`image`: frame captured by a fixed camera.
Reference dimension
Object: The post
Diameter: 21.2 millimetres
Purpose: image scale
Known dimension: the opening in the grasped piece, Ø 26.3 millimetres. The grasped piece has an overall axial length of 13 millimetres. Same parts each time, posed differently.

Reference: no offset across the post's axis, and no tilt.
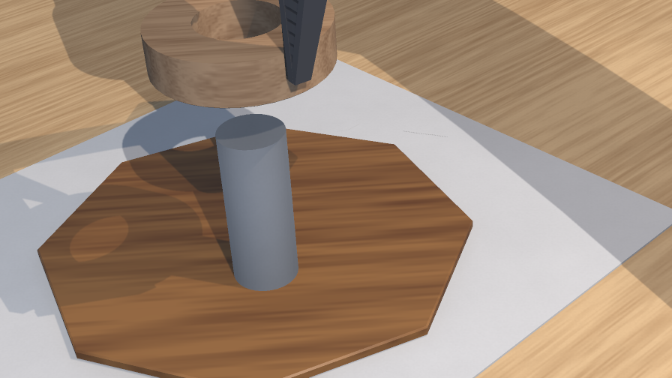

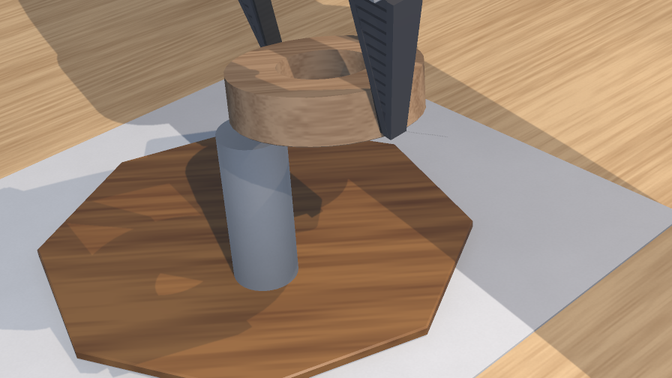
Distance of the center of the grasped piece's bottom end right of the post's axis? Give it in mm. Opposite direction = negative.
22.5

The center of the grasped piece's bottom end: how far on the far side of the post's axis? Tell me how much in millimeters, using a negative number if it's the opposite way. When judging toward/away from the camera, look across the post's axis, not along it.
-19.8

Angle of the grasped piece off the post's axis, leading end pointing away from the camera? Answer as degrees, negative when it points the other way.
-9.7

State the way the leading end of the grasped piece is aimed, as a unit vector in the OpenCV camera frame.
[0.07, 0.91, 0.41]

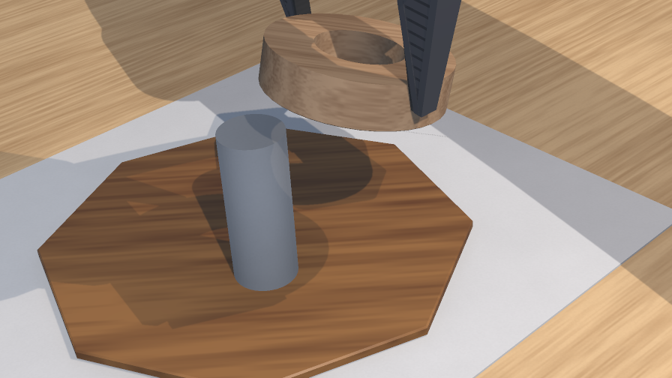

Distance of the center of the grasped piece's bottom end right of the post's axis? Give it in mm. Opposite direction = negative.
30.8

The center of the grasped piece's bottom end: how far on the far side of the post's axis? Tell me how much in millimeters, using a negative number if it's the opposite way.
-8.3

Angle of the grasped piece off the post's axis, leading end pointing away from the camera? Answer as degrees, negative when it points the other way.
-5.7

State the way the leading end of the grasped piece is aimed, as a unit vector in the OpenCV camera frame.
[-0.15, 0.88, 0.46]

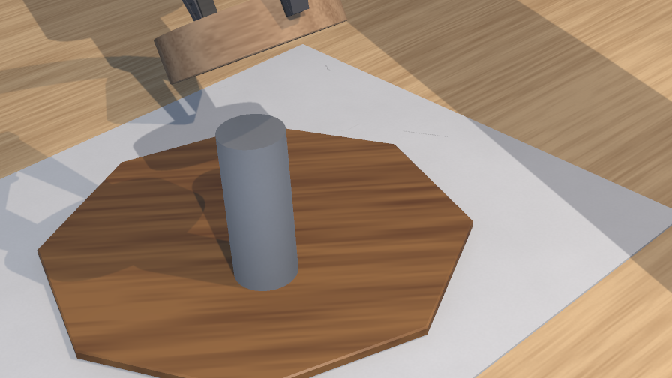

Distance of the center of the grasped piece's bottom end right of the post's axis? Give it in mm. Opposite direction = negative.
5.1

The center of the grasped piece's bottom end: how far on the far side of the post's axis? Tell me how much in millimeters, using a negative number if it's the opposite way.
2.6

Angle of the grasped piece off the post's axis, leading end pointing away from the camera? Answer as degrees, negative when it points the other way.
-26.6

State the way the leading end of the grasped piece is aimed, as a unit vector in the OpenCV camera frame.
[0.34, 0.93, 0.14]

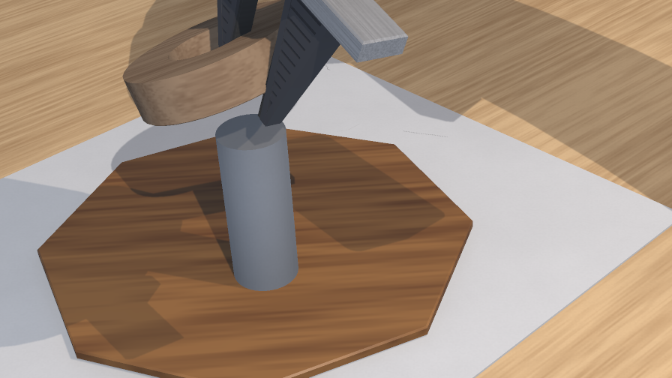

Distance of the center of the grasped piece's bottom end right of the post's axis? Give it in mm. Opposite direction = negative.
-4.7

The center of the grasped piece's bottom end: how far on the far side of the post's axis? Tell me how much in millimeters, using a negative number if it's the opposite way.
1.7

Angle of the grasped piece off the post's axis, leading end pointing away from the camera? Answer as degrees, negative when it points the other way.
-11.8

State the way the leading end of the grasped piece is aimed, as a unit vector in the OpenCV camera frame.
[0.35, 0.85, 0.39]
